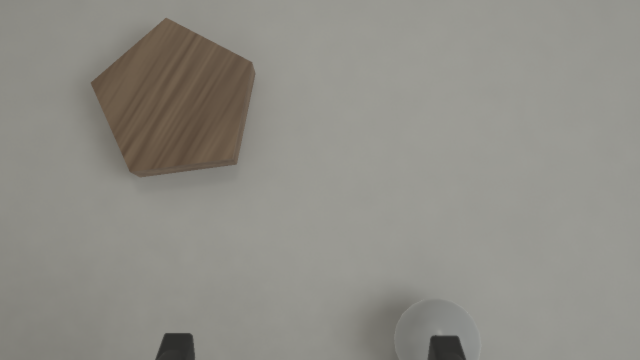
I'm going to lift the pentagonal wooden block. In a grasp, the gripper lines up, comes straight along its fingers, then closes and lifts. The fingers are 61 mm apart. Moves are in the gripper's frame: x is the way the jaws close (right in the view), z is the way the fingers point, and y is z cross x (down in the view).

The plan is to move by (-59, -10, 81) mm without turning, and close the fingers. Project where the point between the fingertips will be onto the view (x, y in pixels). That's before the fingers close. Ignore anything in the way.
(158, 174)

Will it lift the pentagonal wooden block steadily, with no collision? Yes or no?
No

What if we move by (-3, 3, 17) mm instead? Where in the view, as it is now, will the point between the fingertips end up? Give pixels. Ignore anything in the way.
(301, 315)

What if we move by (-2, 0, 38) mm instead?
(305, 263)
